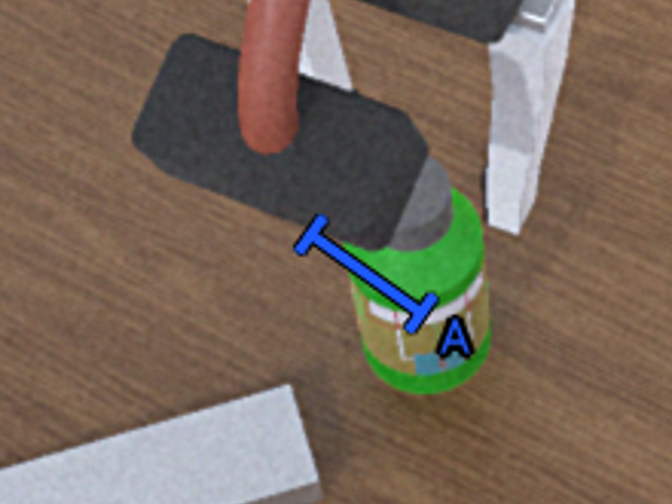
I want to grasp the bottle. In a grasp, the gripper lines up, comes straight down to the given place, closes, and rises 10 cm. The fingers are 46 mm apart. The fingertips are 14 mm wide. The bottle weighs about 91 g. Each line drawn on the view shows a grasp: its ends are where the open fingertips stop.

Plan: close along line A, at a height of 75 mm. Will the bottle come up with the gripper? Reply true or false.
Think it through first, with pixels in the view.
Open fingertips: (311, 234) and (421, 313)
Way in: clear.
The fingers overlap it by 3 mm from their tips.
They meet a corner or a slope.
That's too steep for friction to hold.
Answer: false
